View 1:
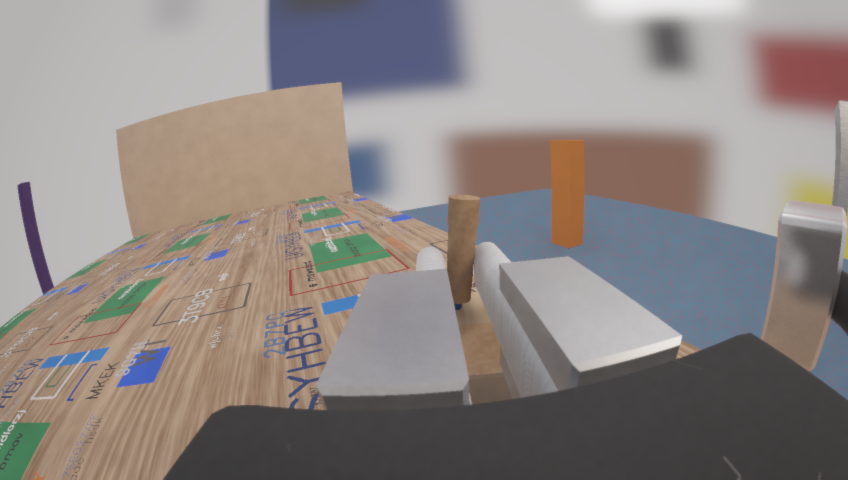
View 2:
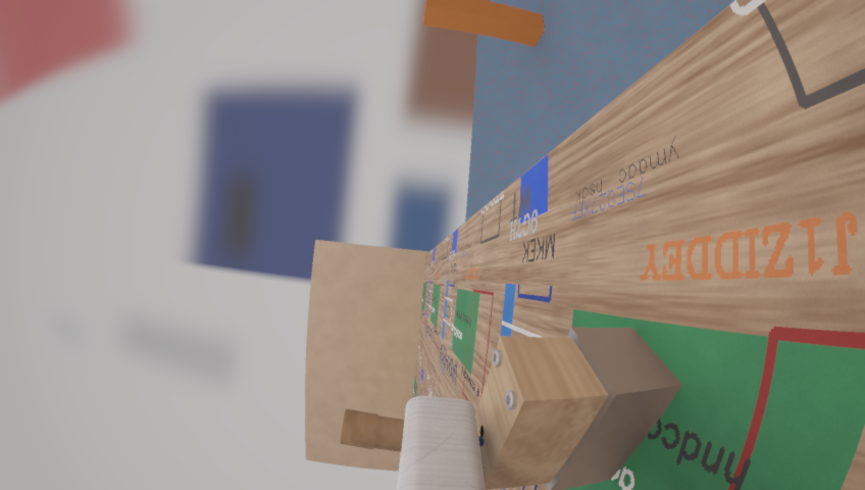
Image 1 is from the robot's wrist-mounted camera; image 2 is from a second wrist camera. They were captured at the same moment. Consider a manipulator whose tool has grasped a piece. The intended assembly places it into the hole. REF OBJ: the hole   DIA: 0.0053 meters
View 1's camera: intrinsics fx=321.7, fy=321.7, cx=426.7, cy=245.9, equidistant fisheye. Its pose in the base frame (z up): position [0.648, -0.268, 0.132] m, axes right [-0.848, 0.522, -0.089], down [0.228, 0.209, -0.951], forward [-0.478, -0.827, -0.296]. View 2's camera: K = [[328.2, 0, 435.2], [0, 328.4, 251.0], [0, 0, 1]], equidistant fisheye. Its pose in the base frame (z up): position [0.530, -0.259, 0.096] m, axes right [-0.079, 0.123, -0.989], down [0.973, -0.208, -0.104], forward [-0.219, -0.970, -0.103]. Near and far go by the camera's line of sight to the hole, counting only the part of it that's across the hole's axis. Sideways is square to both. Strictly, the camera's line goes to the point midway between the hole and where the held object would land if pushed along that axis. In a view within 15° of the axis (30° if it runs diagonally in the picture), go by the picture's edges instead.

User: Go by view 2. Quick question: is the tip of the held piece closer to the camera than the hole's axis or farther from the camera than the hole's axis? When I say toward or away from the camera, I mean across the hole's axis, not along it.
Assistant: Closer
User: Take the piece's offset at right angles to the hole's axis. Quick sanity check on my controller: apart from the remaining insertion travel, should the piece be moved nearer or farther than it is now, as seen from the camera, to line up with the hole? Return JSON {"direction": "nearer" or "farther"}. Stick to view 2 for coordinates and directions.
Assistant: {"direction": "farther"}
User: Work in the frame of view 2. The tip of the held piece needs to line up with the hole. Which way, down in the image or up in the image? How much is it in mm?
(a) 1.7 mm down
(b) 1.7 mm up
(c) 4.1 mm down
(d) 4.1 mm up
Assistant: d
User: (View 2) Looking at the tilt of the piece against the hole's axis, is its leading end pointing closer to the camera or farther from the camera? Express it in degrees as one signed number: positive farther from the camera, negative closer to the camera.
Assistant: 6
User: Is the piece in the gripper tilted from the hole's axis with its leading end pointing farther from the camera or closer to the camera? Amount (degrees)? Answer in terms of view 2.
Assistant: 6 degrees farther
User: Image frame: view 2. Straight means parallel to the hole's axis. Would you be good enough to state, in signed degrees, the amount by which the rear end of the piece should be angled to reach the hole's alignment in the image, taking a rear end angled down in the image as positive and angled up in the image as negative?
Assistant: +3°
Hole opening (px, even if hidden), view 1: (456, 304)
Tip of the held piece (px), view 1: (457, 308)
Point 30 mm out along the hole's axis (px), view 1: (452, 243)
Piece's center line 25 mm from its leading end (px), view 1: (460, 256)
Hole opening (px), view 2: (481, 431)
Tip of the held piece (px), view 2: (482, 442)
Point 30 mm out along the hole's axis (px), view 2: (402, 429)
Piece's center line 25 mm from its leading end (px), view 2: (415, 437)
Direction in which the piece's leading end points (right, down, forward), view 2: [0.97, 0.21, 0.15]
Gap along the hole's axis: 0.8 mm
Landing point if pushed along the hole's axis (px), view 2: (484, 442)
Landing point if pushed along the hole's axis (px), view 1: (457, 309)
